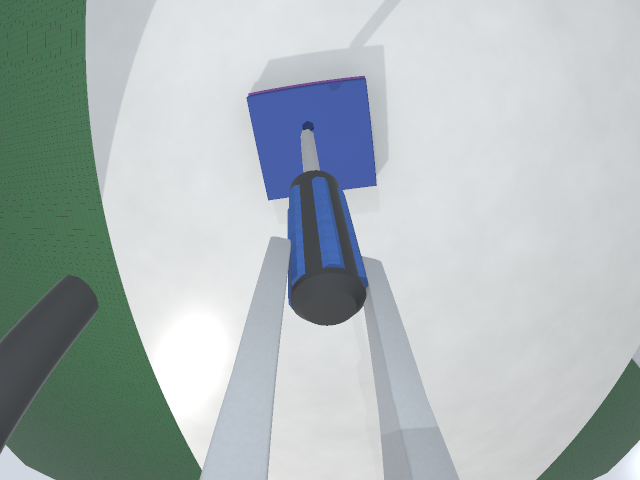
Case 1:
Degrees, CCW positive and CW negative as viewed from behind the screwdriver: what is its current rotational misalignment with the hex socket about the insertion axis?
-23°
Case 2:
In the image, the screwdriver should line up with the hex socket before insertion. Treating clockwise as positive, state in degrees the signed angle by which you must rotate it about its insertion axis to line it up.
-23°
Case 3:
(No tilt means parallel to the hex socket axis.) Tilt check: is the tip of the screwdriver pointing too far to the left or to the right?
left
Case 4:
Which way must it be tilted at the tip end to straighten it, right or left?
right
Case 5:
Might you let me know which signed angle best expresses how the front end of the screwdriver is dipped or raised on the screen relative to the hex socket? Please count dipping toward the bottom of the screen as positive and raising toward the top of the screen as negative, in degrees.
-8°
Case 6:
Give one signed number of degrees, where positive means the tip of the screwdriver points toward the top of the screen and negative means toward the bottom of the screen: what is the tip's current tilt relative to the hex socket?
8
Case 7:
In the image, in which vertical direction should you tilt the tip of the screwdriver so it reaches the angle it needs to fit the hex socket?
Down
